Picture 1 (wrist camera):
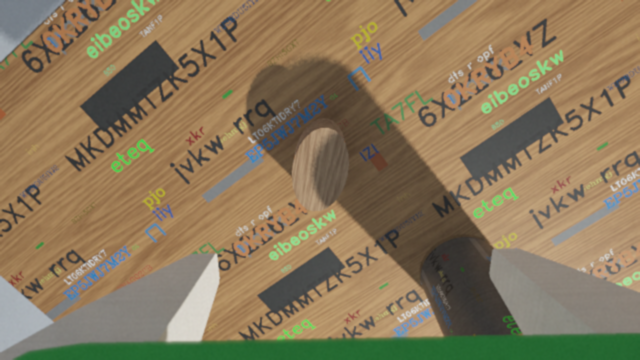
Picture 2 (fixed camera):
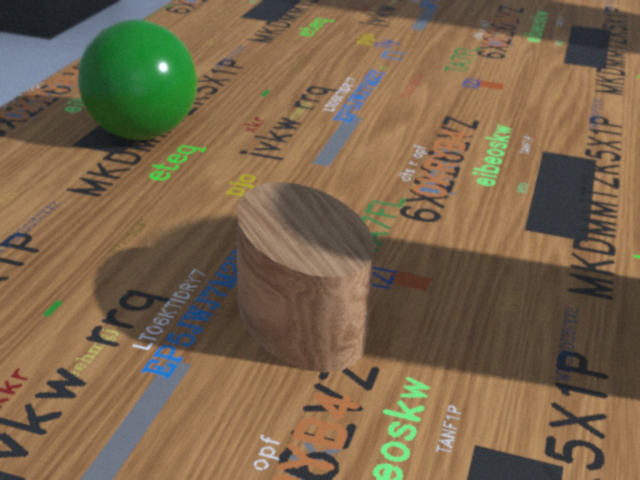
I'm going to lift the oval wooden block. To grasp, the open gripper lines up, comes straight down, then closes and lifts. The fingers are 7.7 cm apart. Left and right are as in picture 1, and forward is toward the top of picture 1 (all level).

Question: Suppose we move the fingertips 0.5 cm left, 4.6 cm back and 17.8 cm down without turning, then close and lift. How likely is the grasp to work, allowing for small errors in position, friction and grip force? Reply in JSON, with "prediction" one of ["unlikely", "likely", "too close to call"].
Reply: {"prediction": "too close to call"}
